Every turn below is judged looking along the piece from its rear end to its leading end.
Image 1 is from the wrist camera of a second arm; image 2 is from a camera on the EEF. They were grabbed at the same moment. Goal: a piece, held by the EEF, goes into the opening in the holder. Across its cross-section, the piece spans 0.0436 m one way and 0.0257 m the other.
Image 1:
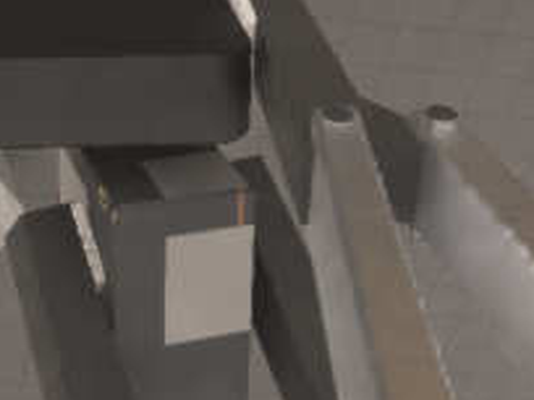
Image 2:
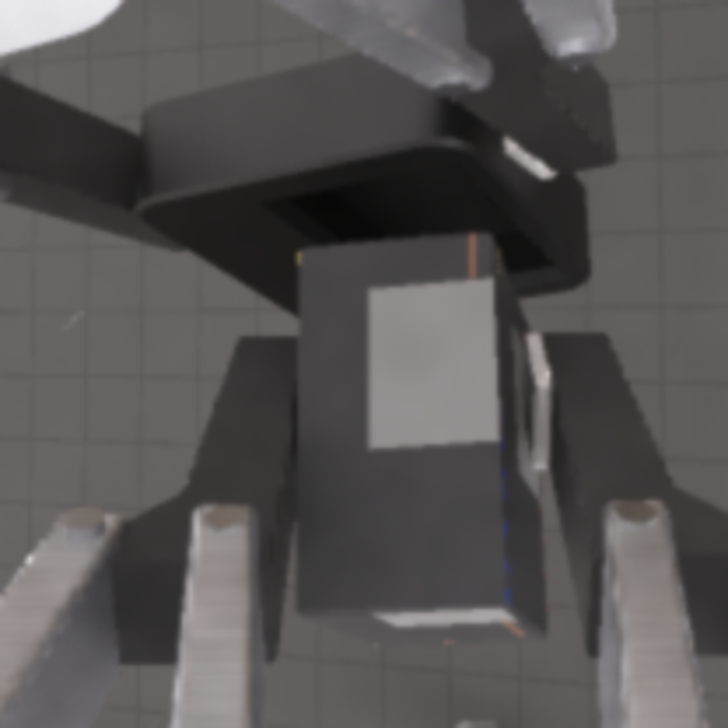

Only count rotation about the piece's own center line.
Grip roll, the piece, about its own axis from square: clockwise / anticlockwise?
anticlockwise
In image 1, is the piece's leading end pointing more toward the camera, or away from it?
toward
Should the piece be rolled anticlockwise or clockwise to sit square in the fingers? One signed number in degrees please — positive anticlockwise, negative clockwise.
-12
